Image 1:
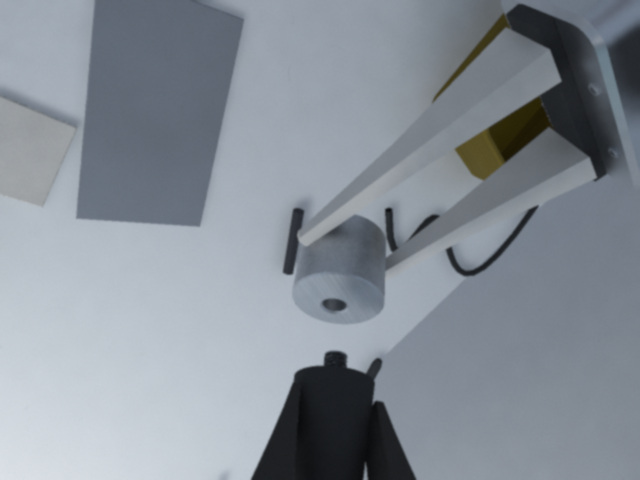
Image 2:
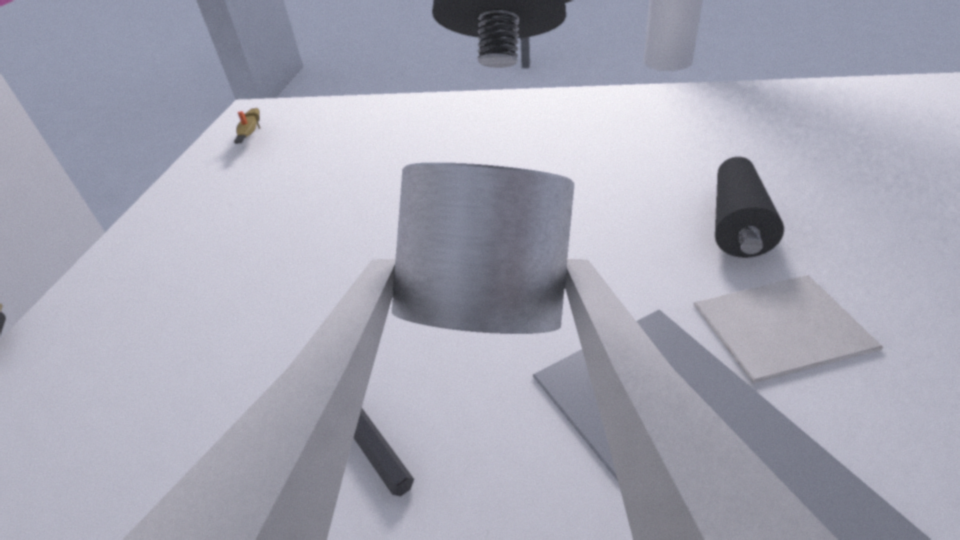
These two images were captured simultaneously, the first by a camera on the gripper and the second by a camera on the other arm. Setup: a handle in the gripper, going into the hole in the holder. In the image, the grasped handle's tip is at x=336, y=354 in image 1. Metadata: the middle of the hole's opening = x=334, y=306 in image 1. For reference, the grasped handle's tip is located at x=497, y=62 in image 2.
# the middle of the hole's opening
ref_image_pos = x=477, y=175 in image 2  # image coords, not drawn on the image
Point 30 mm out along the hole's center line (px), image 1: x=326, y=367
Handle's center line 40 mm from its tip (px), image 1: x=328, y=463
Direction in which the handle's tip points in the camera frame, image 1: [0.09, -0.78, 0.62]
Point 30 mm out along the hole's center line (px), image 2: x=487, y=55
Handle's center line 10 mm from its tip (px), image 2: x=498, y=19
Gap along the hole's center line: 26.7 mm
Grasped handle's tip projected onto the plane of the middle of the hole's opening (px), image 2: x=488, y=173
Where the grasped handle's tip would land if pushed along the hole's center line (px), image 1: x=341, y=300
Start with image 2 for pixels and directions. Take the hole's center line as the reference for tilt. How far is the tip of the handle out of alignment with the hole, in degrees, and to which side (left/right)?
3 degrees, right
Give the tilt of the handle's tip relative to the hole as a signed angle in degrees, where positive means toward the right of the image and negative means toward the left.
+3°
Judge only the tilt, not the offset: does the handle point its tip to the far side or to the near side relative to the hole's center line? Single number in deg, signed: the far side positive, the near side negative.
0
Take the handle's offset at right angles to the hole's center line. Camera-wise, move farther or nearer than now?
Farther
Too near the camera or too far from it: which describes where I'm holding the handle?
Too near the camera.
